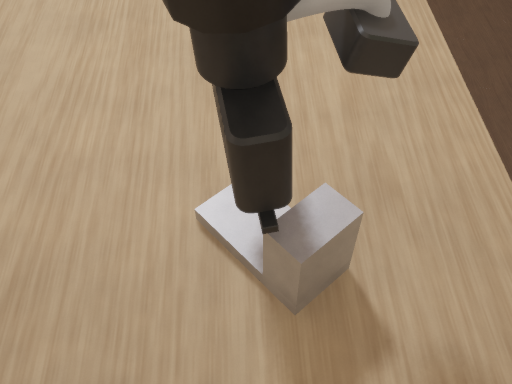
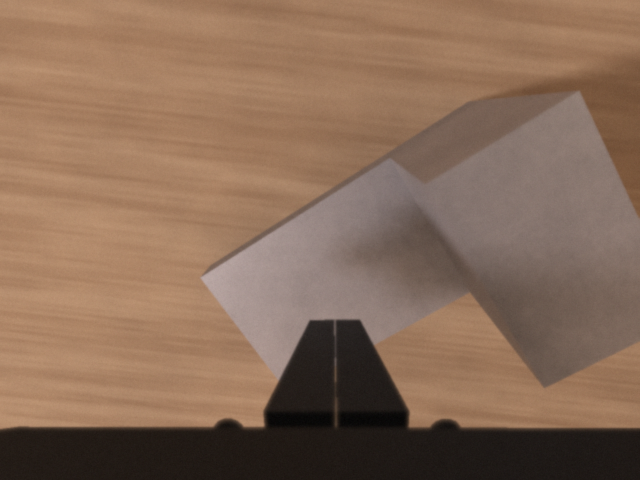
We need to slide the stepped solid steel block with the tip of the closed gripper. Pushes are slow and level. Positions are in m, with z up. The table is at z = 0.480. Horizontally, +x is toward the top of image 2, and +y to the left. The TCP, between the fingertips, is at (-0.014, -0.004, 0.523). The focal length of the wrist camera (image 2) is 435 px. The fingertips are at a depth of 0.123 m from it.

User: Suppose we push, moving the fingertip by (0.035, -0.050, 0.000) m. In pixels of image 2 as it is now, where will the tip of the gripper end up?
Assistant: (532, 203)

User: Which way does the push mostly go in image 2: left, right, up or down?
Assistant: right

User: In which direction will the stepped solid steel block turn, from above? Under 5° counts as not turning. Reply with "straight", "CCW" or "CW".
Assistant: straight
